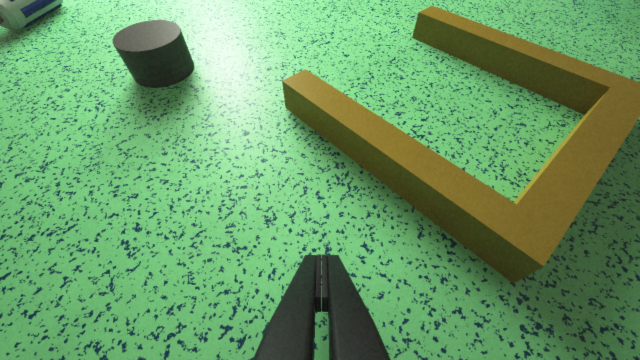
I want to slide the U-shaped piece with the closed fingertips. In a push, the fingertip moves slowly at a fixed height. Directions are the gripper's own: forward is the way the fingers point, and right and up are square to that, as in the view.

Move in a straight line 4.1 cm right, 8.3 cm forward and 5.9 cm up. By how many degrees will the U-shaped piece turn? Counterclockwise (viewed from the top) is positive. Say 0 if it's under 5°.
-26

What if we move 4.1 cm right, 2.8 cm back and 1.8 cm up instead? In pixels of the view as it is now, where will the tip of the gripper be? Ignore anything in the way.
[506, 265]
